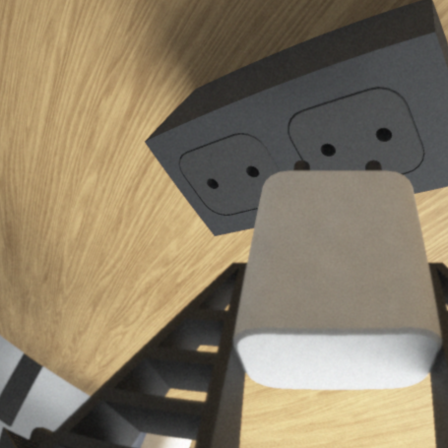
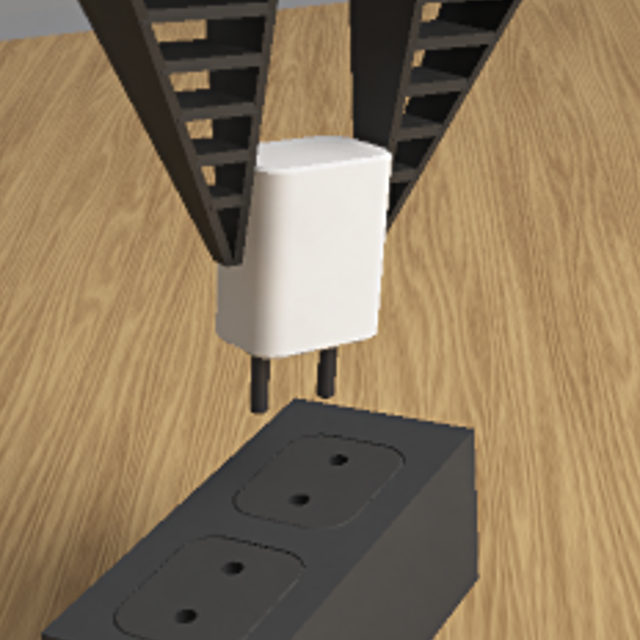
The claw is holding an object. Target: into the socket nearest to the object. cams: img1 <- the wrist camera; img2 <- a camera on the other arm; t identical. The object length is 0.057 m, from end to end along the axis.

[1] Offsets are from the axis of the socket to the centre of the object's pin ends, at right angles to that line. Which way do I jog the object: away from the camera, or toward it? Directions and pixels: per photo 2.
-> toward
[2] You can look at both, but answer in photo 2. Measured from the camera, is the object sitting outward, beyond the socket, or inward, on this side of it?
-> Outward
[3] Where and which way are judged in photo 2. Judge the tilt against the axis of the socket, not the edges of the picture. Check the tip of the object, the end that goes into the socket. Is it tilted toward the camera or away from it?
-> Toward the camera
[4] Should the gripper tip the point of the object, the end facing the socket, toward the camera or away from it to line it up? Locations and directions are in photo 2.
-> Away from it
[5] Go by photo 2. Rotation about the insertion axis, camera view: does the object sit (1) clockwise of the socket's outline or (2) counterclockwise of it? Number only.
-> 1
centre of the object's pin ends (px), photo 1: (337, 165)
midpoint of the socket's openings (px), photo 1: (355, 142)
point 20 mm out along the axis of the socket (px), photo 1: (344, 181)
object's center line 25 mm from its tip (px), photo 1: (337, 232)
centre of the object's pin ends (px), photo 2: (292, 403)
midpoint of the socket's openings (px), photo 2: (319, 479)
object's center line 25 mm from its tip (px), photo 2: (298, 299)
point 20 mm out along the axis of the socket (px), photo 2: (311, 404)
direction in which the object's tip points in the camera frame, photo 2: [-0.02, 0.88, 0.48]
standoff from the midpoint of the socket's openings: 19.3 mm
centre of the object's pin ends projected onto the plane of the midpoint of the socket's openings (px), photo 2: (300, 475)
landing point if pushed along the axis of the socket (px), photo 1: (349, 128)
